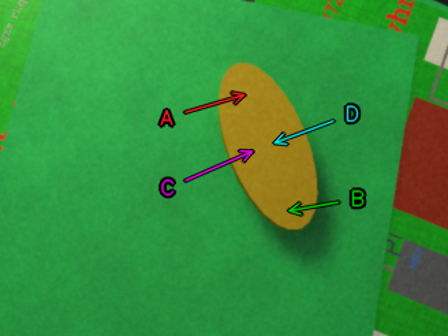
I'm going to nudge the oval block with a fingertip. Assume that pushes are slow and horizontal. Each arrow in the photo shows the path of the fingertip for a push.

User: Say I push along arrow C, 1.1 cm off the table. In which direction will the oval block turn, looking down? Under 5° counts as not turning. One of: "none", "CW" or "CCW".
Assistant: none
